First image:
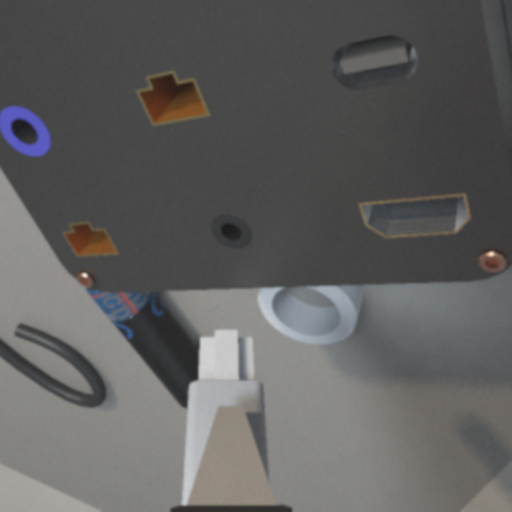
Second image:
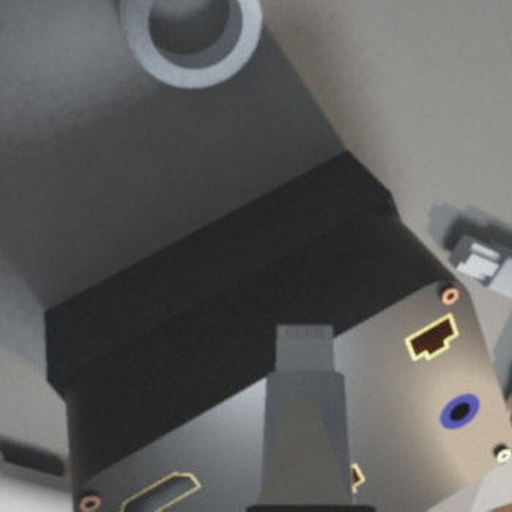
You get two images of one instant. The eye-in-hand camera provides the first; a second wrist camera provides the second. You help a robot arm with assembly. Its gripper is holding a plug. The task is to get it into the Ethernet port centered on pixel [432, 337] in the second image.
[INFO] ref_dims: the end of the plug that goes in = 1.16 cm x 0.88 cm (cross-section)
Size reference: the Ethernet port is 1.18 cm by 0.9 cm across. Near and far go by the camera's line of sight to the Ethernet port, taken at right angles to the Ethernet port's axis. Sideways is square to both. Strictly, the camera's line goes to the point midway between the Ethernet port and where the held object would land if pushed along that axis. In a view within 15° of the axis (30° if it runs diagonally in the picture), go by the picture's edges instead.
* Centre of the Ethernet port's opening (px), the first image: (90, 242)
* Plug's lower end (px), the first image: (226, 346)
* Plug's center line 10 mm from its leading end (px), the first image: (226, 381)
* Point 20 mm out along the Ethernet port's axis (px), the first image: (44, 303)
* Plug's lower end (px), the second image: (304, 335)
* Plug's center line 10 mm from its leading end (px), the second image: (305, 372)
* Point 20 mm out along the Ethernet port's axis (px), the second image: (477, 393)
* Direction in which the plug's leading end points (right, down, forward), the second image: [0.00, -0.53, 0.85]
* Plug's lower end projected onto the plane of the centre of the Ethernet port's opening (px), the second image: (294, 317)
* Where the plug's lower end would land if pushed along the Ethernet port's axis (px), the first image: (235, 325)
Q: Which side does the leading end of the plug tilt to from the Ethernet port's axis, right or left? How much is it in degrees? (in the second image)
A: 20.0° right
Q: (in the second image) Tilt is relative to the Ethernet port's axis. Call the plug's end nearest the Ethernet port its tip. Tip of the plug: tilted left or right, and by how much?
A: Right by 20.0°
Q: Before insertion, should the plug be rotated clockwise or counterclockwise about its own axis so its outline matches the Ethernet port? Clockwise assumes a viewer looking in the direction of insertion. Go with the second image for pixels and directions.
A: Counterclockwise
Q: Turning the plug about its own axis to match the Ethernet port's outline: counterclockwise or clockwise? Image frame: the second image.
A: Counterclockwise
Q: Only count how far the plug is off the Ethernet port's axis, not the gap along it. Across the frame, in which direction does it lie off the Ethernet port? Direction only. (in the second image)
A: left
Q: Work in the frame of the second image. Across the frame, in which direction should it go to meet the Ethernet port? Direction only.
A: right
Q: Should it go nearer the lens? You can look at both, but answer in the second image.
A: No
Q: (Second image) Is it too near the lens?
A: Yes
